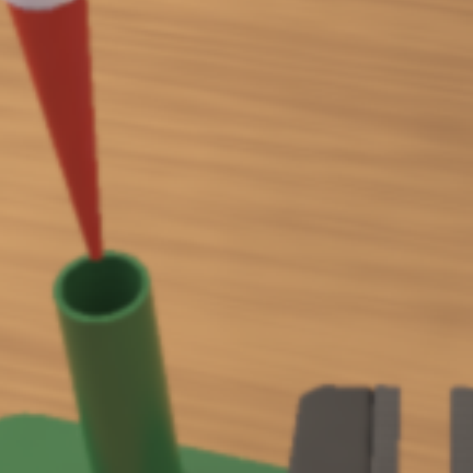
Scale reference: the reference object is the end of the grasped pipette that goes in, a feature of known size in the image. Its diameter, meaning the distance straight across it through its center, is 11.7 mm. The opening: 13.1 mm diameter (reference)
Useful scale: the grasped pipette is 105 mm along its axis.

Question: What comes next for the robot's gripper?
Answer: It's lined up and straight, so guide it straight in.
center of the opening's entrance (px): [101, 285]
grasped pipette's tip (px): [95, 253]
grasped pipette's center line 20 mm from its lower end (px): [78, 160]
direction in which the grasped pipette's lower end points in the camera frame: [0.06, 0.75, 0.66]
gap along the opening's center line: 7.1 mm
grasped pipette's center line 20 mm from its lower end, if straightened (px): [78, 160]
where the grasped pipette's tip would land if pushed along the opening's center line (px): [101, 284]
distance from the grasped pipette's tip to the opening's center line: 0.2 mm
